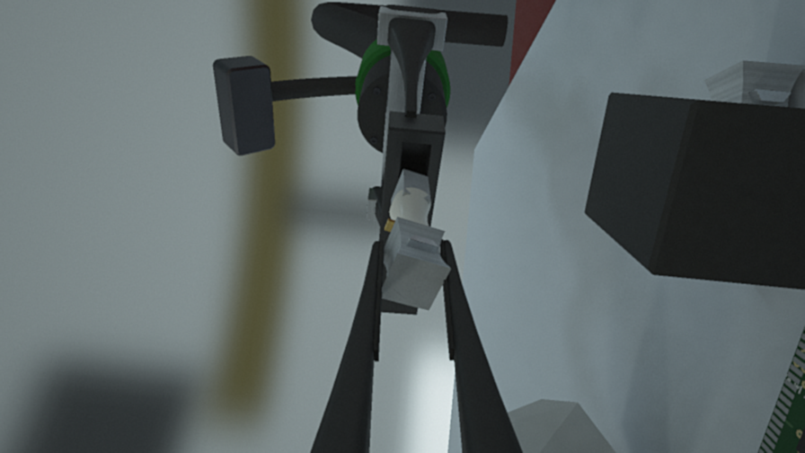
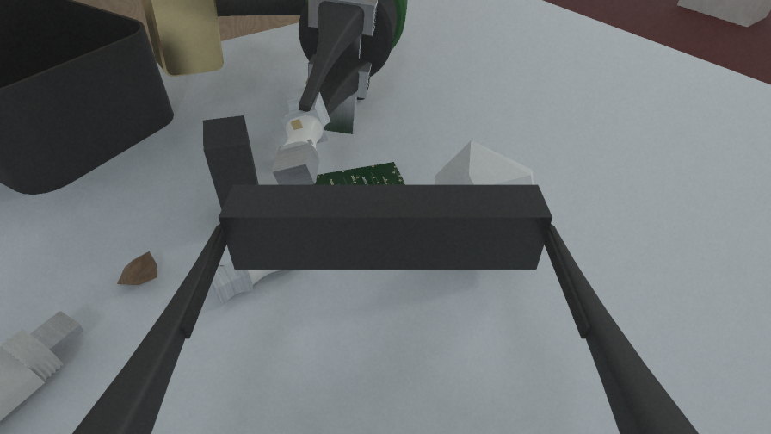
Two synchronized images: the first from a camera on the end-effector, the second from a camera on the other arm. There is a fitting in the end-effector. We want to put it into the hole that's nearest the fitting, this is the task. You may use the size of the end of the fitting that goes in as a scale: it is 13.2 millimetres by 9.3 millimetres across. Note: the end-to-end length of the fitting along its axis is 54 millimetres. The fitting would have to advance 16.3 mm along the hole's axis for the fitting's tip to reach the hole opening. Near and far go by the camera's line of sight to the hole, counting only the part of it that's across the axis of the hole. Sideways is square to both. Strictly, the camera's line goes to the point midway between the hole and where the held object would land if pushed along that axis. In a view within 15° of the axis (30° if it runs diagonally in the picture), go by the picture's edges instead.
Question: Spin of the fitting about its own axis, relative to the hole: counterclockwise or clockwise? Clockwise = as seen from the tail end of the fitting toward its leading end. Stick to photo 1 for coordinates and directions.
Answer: Clockwise
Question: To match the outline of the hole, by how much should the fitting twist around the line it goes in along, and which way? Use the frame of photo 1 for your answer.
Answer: Anticlockwise, 14°.
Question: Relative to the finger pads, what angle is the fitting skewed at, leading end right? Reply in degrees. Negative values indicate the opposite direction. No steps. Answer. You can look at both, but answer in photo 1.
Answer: -1
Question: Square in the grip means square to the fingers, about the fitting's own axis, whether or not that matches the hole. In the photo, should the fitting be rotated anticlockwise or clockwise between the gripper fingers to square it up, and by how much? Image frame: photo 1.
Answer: It should be rotated 21° anticlockwise between the fingers.
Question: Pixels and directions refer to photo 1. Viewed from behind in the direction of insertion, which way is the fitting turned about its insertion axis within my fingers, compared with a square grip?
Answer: Clockwise
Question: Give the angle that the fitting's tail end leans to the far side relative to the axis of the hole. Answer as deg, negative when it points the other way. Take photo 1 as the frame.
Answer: -2
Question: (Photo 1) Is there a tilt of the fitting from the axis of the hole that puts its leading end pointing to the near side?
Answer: No
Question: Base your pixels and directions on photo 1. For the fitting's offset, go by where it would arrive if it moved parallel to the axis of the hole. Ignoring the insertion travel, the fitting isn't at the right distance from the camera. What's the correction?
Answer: Bring it closer to the camera.
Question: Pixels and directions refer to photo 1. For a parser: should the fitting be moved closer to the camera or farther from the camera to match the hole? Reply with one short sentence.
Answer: It should be moved closer to the camera.
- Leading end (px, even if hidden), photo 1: (409, 187)
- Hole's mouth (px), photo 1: (415, 161)
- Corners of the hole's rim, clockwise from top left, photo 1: (402, 142), (431, 145), (427, 179), (399, 177)
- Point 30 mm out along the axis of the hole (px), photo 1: (416, 202)
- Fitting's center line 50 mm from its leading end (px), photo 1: (413, 274)
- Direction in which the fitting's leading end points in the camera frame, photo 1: [-0.01, -0.55, 0.84]
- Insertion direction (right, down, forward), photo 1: [0.01, -0.57, 0.82]
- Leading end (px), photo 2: (293, 178)
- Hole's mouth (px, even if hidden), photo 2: (279, 211)
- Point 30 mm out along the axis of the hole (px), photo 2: (293, 162)
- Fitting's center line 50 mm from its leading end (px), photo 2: (307, 115)
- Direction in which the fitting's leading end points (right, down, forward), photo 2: [0.03, 0.63, -0.78]
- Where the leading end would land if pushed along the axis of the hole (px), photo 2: (286, 206)
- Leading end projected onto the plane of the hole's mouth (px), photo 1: (409, 166)
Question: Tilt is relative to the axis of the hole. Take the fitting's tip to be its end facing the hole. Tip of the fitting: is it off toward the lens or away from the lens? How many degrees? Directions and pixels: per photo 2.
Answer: Toward the lens, 2°
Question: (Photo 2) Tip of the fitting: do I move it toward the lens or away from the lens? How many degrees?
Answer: Away from the lens, 2°
